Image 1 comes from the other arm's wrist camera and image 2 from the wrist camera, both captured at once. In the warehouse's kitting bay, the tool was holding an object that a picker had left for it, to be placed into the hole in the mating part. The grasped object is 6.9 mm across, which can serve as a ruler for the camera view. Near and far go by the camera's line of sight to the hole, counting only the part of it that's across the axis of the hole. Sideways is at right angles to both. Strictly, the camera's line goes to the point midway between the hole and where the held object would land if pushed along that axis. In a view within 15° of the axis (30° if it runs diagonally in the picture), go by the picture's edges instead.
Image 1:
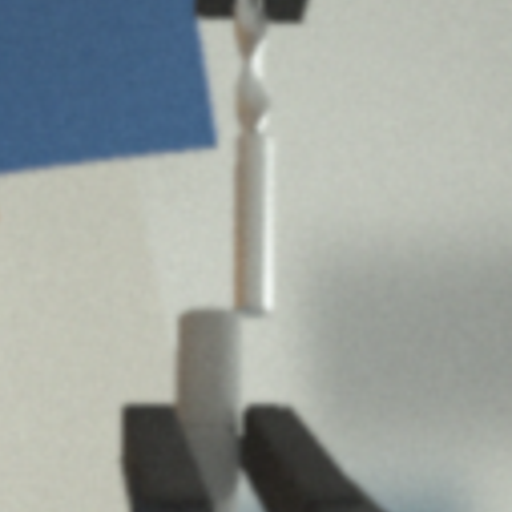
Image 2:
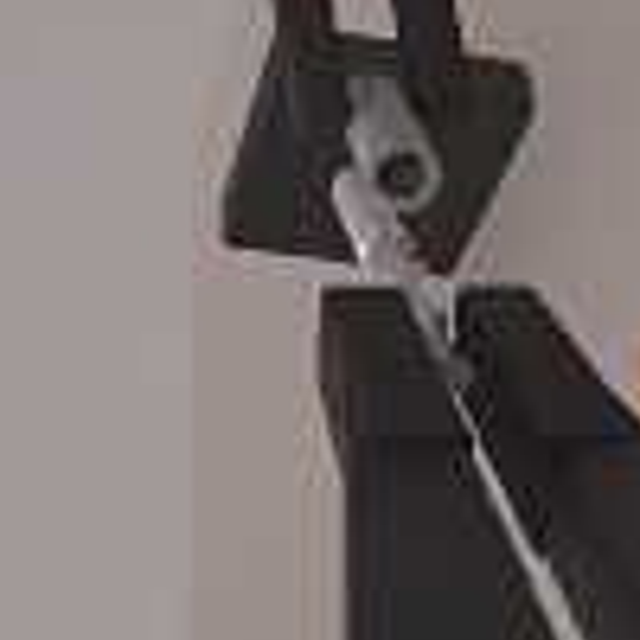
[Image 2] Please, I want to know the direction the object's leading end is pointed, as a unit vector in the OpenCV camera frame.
[-0.01, -0.36, 0.93]
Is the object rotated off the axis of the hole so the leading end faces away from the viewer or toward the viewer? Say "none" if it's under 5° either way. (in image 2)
away
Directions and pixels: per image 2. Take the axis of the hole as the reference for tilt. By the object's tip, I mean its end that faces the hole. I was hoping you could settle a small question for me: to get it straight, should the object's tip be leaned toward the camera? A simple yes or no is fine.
Yes
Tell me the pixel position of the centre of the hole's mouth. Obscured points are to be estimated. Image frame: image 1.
(209, 320)
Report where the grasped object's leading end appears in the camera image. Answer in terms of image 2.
(354, 188)
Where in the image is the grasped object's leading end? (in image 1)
(252, 314)
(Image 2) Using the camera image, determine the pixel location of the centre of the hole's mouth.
(403, 177)
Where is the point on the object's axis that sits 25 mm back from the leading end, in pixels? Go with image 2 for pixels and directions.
(376, 232)
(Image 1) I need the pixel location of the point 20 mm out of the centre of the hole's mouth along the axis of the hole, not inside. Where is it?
(211, 219)
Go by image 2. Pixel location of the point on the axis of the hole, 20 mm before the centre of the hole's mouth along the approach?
(424, 227)
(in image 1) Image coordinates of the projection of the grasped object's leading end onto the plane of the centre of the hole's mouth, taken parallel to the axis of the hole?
(251, 324)
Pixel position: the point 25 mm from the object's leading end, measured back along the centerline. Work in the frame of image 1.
(253, 184)
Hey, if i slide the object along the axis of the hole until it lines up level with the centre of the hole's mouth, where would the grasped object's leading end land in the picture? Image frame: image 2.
(352, 183)
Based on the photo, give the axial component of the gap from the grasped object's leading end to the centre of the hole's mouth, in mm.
2.0
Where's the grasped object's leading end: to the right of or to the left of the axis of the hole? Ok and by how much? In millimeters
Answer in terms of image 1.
7.4 mm right
